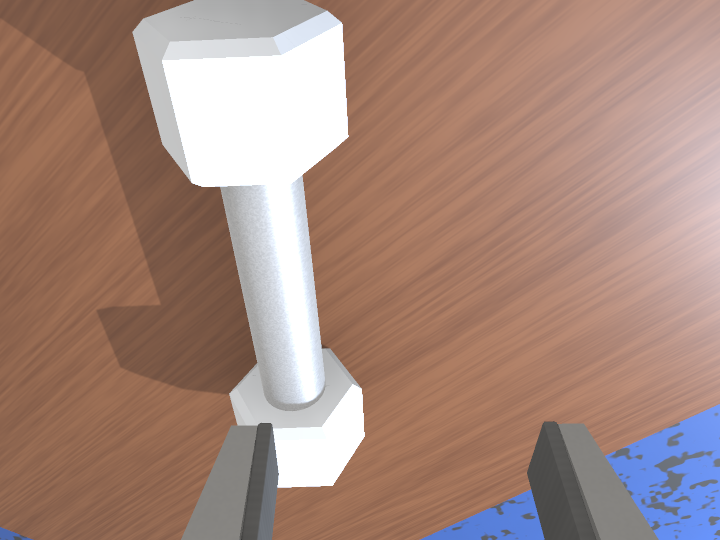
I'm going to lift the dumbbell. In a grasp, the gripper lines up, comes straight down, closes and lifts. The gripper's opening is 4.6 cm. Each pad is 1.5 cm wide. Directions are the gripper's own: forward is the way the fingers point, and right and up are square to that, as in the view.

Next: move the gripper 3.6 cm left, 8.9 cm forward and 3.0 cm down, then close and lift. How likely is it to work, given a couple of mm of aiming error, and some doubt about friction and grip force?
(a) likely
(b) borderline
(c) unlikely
b

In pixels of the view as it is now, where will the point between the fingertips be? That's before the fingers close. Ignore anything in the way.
(269, 271)

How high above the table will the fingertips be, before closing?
2.2 cm

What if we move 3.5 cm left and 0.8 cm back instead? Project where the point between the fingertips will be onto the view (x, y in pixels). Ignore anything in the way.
(197, 491)

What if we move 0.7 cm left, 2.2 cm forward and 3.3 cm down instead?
(361, 450)

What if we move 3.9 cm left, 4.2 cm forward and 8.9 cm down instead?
(259, 502)

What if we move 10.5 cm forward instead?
(380, 165)

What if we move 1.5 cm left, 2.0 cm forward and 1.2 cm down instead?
(326, 401)

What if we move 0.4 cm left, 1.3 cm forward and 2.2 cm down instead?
(377, 458)

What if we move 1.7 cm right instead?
(498, 447)

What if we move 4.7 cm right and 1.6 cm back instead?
(708, 534)
